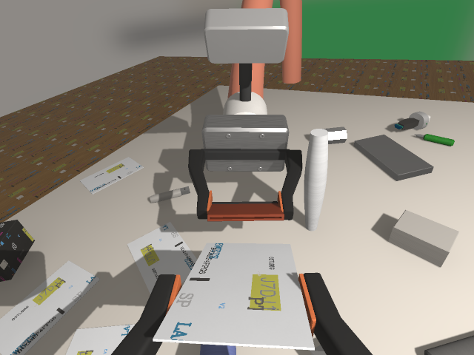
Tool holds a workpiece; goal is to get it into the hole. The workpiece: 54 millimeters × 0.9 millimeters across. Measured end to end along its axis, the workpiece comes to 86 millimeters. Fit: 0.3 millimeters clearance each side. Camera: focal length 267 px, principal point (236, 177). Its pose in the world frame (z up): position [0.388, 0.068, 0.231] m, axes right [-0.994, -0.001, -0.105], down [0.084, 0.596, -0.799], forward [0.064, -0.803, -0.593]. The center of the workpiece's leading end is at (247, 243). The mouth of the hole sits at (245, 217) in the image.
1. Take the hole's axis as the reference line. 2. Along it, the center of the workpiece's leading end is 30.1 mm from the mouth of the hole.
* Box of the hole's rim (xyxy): [210, 216, 280, 219]
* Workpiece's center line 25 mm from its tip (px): (244, 261)
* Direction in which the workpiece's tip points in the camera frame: [0.10, -0.14, 0.98]
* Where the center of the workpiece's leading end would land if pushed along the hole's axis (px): (246, 228)
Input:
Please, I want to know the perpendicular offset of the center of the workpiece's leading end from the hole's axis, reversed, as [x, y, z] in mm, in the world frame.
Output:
[-0.3, -4.1, 7.5]
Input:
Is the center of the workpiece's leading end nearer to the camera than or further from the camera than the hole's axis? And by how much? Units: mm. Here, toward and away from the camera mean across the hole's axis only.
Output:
9 mm further
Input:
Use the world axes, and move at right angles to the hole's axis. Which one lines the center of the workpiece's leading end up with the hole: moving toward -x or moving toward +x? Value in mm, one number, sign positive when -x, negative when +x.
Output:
0
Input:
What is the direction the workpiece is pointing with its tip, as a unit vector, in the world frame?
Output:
[-0.05, -0.88, -0.48]
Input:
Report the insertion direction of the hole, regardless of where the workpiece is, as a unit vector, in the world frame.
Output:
[0.05, -0.88, -0.48]
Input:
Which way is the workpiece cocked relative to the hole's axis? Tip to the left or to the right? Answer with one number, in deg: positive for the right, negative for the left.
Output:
6
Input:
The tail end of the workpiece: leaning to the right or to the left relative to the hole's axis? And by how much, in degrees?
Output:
6 degrees left
